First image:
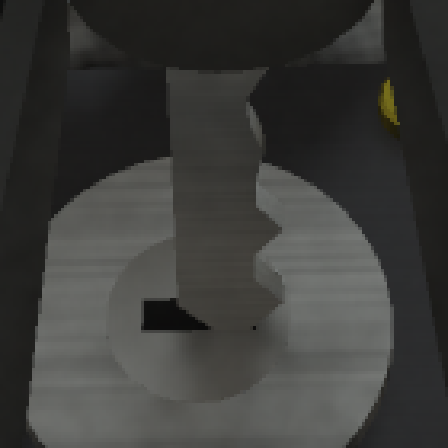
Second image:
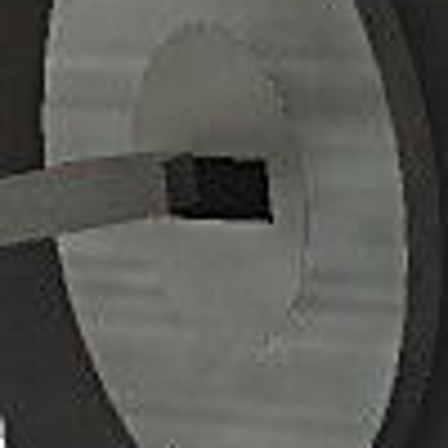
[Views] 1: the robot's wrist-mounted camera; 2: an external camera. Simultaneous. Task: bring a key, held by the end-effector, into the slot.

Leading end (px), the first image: (232,318)
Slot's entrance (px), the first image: (198,314)
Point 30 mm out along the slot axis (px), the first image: (185,30)
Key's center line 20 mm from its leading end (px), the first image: (227,126)
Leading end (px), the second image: (181,175)
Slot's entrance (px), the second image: (218,188)
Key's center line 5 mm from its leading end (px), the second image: (74,195)
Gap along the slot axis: 0.2 mm
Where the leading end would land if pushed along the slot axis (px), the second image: (185,175)
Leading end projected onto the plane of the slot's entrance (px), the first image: (232,319)

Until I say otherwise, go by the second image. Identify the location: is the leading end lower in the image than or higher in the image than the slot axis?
Higher

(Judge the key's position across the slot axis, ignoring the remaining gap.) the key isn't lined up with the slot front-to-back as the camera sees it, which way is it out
back, away from the camera

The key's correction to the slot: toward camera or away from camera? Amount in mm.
Toward camera, 2.5 mm.

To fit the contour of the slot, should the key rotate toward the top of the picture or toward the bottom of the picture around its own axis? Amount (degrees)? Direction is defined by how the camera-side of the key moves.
1° down

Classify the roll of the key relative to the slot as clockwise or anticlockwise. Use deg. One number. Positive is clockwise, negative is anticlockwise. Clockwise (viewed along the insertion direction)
-1

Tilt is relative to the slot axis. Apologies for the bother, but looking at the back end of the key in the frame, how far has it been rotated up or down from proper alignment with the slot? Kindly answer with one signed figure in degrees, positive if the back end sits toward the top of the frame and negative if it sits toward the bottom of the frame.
-3°

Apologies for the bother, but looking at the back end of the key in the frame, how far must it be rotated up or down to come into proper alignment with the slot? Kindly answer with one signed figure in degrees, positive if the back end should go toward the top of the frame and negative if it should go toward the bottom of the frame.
+3°

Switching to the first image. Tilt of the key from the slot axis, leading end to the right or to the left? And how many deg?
0°
